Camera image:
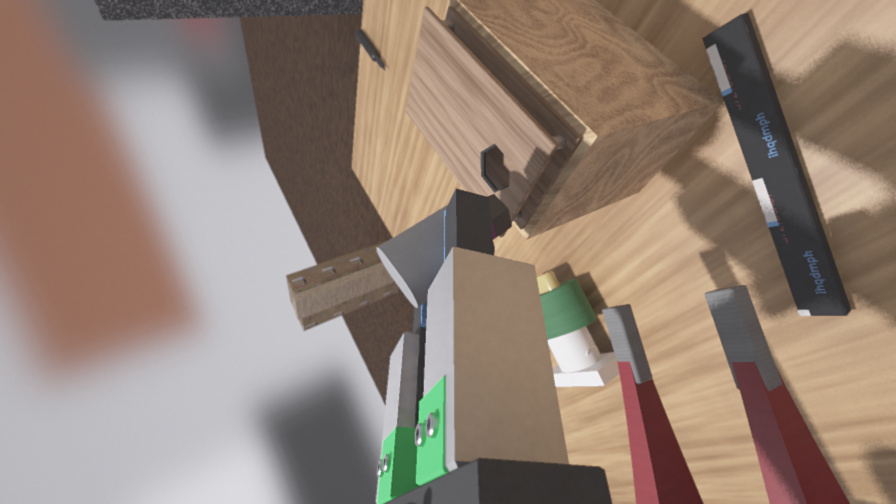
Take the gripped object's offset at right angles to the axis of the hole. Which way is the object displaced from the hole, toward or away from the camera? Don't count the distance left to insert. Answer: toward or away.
toward
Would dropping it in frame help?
No
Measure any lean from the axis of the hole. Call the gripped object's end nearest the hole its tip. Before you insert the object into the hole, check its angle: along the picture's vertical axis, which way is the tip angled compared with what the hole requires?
Up
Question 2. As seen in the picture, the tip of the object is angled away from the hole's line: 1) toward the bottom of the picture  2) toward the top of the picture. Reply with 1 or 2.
2
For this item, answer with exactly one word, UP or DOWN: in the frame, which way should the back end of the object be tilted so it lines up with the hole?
UP
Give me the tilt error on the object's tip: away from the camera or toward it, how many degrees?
Toward the camera, 9.6°
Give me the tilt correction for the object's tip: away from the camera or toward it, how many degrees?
Away from the camera, 9.6°
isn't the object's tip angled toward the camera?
yes
